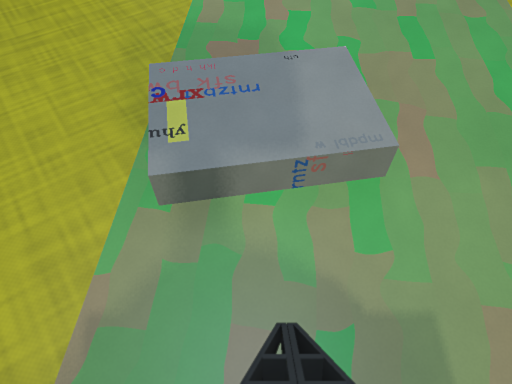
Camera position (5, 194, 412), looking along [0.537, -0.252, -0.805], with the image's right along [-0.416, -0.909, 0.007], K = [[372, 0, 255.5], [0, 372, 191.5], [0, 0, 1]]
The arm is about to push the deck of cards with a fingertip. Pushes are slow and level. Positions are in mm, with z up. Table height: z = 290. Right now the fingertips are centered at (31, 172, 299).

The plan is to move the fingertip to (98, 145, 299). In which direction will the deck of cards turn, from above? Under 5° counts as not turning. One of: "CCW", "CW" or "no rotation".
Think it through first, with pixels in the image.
The push goes from (286, 331) to (269, 152).
In the image, it goes mostly up.
The center of mass is at (261, 117).
The push's line passes through the center of mass.
Pushing up, through the center of mass, slides it with almost no turn.
Answer: no rotation

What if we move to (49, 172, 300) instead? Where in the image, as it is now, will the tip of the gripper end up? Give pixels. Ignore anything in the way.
(260, 277)

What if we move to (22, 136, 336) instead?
(453, 254)

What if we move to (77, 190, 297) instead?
(179, 233)
